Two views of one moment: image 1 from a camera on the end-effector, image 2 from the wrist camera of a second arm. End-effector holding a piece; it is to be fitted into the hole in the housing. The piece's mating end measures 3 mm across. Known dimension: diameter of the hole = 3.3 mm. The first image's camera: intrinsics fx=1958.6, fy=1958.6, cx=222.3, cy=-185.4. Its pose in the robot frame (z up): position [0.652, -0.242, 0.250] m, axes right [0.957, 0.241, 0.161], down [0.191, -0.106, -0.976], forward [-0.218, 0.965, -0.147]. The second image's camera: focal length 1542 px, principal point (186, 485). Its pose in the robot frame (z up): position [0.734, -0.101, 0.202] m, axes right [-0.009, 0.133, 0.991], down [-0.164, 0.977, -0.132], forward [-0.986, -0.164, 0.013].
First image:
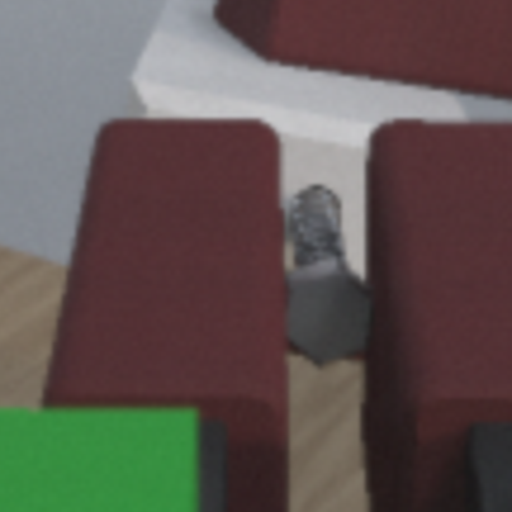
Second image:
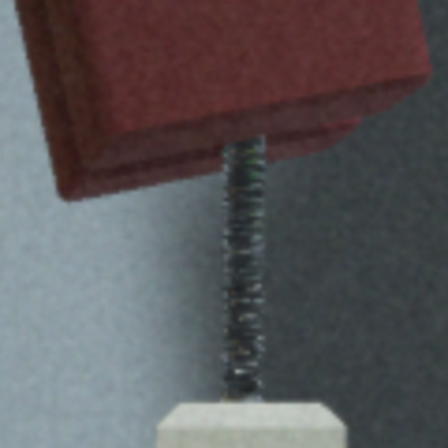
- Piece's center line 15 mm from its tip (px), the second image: (244, 174)
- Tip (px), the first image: (314, 210)
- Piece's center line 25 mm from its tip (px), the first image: (326, 309)
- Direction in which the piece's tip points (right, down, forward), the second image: [-0.01, 1.00, 0.03]
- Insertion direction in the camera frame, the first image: [0.02, -0.01, 1.00]
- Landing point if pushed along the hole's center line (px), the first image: (314, 210)
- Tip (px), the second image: (241, 403)
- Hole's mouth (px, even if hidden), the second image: (240, 406)

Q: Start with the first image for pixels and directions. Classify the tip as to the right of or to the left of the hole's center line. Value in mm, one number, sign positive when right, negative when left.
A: -0.1
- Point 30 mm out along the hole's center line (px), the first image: (332, 343)
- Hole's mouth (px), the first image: (316, 211)

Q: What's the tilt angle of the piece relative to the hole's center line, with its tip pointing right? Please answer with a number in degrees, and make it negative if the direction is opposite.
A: 0.0
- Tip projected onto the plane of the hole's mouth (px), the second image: (241, 406)
